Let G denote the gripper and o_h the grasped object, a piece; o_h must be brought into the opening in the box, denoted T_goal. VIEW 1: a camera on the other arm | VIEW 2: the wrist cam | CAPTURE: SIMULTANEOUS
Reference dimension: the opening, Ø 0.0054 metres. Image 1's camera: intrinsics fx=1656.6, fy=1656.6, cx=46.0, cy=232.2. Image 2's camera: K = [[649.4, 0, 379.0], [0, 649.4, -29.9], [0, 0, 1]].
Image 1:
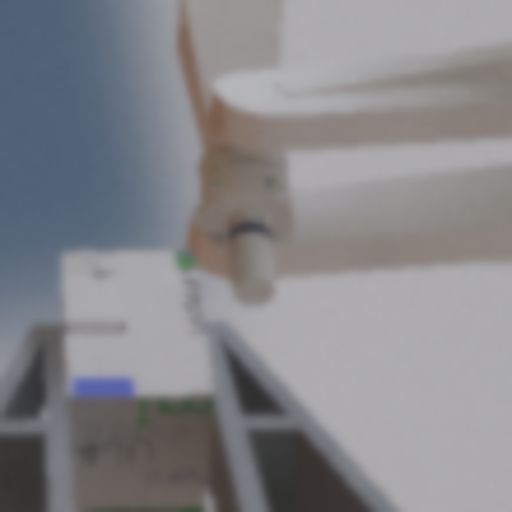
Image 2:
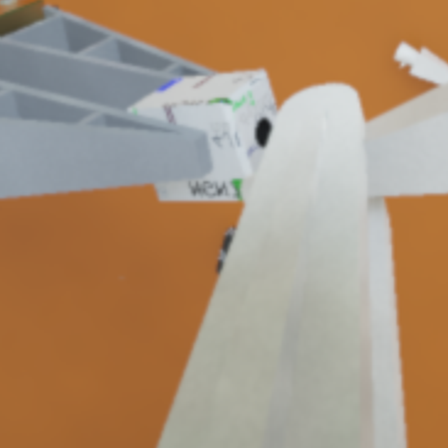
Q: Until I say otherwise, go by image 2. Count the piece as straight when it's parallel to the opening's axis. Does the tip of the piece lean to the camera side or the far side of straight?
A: It leans to the far side, by 9°.
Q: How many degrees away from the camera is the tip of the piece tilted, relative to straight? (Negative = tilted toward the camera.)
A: 9°
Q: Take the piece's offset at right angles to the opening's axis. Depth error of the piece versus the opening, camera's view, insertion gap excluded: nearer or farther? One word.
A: nearer
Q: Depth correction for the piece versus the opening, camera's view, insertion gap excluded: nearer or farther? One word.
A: farther
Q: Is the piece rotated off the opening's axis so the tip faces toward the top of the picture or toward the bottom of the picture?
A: down
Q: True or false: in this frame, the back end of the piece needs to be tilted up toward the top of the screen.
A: False
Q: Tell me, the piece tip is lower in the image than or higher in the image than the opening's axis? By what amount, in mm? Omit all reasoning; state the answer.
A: lower, 9.6 mm
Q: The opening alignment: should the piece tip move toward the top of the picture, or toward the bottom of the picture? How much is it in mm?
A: up, 9.6 mm
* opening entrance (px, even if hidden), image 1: (123, 318)
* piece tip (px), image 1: (254, 292)
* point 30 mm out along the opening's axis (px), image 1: (110, 167)
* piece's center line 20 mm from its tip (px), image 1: (242, 162)
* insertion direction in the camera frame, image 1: [0.01, 0.58, -0.81]
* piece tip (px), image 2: (251, 191)
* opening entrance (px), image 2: (264, 132)
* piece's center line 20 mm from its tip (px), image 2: (346, 164)
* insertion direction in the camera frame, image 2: [-0.89, 0.15, 0.44]
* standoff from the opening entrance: 7.0 mm
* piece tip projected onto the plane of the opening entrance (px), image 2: (217, 190)
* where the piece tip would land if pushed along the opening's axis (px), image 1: (261, 331)
